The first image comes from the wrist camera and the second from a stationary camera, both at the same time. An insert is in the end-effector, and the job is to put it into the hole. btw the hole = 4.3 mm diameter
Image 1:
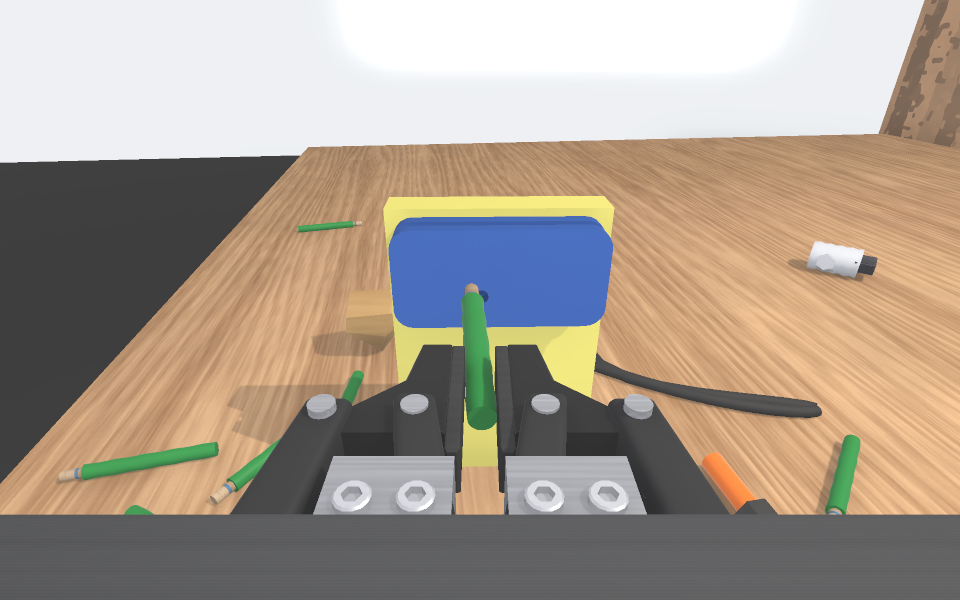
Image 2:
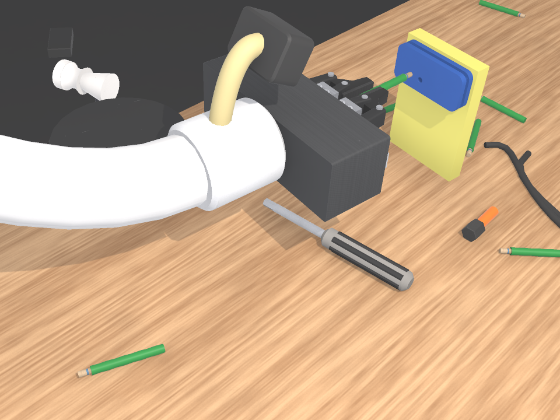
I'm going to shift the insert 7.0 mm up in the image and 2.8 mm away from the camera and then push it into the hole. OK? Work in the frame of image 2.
No. That move goes the wrong way. Move the insert 7.0 mm down in the image and 2.8 mm away from the camera. Then guide it straight in.
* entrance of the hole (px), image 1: (481, 297)
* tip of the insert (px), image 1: (471, 289)
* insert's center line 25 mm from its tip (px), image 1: (475, 336)
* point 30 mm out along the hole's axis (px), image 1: (484, 352)
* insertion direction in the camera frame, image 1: [-0.02, -0.46, 0.89]
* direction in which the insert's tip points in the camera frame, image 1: [-0.05, -0.46, 0.89]
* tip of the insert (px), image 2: (410, 74)
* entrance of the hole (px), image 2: (419, 80)
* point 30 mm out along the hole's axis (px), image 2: (392, 92)
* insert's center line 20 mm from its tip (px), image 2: (392, 82)
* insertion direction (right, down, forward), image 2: [0.77, -0.40, 0.49]
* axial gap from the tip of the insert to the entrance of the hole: 8.9 mm
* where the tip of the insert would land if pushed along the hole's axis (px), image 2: (418, 70)
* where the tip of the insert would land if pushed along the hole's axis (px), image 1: (471, 276)
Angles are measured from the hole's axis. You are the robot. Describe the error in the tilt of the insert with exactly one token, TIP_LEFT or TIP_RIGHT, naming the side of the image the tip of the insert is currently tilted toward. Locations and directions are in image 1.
TIP_LEFT
